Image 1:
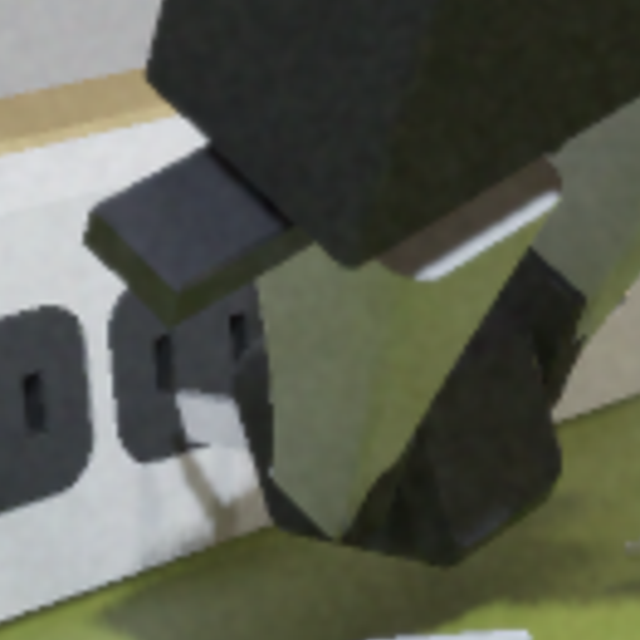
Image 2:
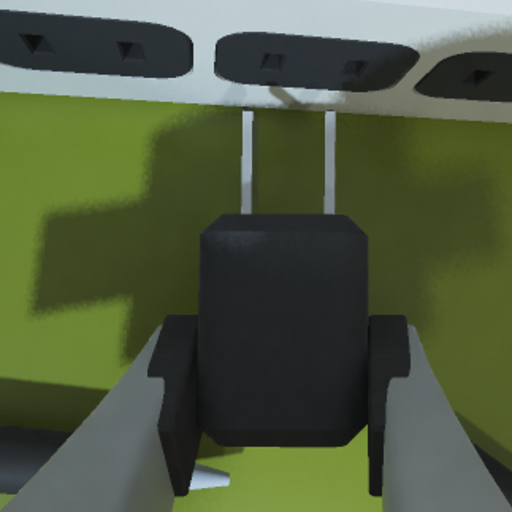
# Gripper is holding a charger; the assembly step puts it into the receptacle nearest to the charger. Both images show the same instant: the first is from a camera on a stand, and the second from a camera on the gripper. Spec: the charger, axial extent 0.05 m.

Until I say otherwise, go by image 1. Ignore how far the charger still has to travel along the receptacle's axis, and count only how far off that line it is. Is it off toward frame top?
No

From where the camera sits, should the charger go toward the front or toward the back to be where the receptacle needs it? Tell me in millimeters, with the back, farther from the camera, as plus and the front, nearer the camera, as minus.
+2 mm

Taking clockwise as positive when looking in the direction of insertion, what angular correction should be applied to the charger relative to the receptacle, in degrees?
12.9°
